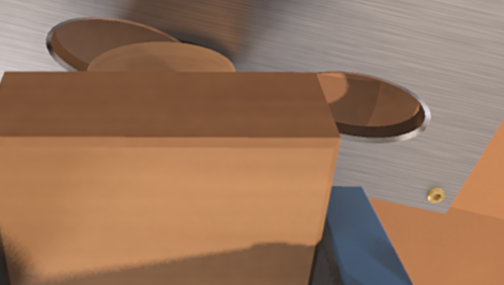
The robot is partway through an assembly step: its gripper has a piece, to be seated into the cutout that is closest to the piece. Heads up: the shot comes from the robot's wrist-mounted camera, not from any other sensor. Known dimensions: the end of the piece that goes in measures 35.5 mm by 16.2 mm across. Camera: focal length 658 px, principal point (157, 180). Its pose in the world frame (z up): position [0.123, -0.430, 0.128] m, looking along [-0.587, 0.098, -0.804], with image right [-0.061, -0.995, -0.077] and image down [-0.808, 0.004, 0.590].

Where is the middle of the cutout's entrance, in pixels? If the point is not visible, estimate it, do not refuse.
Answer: (123, 56)

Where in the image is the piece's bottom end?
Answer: (161, 70)

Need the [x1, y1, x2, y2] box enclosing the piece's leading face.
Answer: [93, 44, 228, 95]

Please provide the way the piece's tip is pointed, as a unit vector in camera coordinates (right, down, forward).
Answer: [0.01, -0.60, 0.80]

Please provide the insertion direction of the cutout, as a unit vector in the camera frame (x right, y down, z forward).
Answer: [0.08, -0.59, 0.80]

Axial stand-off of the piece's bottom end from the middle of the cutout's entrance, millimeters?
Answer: 3.2 mm

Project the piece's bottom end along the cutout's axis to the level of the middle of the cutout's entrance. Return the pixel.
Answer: (162, 64)

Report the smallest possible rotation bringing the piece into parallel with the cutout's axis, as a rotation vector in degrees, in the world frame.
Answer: [-4, 1, 0]

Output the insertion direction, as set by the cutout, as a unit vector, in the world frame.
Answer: [0.00, 0.00, -1.00]

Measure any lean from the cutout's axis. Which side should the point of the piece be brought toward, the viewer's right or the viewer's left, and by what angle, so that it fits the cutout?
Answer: The viewer's right, 4°

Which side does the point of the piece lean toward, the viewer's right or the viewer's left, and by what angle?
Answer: The viewer's left, 4°

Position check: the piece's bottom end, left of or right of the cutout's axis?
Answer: Right

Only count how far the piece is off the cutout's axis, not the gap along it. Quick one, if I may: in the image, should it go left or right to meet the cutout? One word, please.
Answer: left

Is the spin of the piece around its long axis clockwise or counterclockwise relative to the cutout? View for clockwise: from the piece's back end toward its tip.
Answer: Counterclockwise

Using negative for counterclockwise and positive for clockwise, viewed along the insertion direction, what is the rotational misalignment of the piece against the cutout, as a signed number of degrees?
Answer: -12°

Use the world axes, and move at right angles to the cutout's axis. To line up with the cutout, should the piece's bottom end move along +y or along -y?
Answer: +y

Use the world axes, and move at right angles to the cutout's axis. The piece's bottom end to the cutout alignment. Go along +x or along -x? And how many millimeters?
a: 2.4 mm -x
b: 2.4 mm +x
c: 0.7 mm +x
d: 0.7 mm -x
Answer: b
